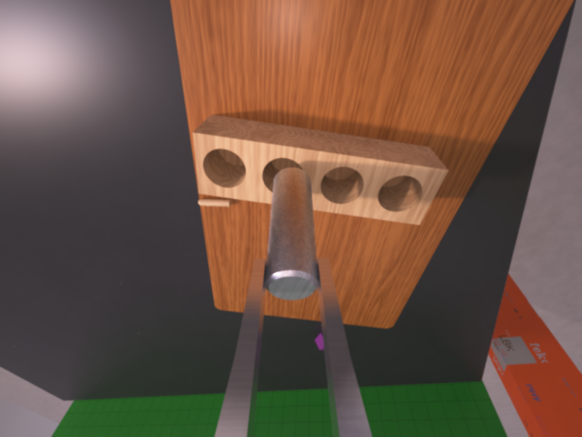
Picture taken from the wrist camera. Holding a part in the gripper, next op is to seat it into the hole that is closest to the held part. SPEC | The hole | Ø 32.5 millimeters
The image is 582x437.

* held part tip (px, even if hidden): (292, 181)
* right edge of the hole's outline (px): (304, 181)
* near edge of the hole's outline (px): (286, 158)
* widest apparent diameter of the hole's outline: 43 px
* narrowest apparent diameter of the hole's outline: 38 px
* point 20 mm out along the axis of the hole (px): (280, 191)
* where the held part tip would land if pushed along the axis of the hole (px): (292, 177)
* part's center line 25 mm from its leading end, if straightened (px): (289, 199)
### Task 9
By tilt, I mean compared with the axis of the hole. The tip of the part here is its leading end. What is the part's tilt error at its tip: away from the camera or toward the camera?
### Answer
The tip is off by 8° toward the camera.
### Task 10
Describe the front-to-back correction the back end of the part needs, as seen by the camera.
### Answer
Leaning toward the camera
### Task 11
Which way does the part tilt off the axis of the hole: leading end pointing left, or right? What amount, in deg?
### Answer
left, 5°
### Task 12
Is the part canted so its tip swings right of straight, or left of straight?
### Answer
Left
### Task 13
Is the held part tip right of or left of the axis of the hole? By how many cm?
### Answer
right, 0.69 cm
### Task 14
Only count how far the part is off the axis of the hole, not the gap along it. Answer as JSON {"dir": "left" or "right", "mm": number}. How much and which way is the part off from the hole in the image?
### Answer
{"dir": "right", "mm": 6.9}
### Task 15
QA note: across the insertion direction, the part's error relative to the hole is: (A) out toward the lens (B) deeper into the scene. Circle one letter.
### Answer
A
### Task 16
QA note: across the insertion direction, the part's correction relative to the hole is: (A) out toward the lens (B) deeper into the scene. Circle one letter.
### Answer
B
